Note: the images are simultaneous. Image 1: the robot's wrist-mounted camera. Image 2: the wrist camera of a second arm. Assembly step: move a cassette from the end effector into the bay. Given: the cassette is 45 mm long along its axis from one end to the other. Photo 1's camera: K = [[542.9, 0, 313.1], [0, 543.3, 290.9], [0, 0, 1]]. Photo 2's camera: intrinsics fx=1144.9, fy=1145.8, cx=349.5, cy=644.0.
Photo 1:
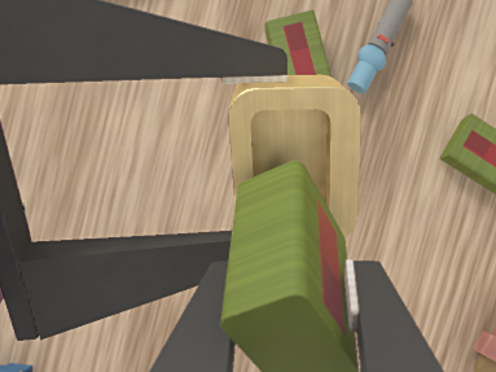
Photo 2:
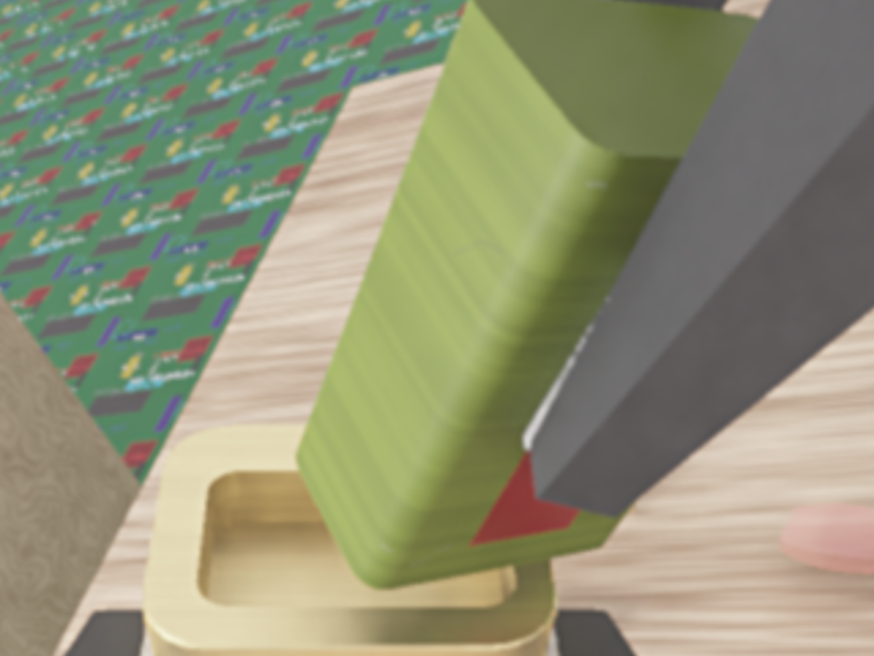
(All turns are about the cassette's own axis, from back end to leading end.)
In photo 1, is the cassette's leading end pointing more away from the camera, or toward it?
Away

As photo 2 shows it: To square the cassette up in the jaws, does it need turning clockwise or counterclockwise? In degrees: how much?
Clockwise, 26°

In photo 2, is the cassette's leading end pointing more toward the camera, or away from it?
Away
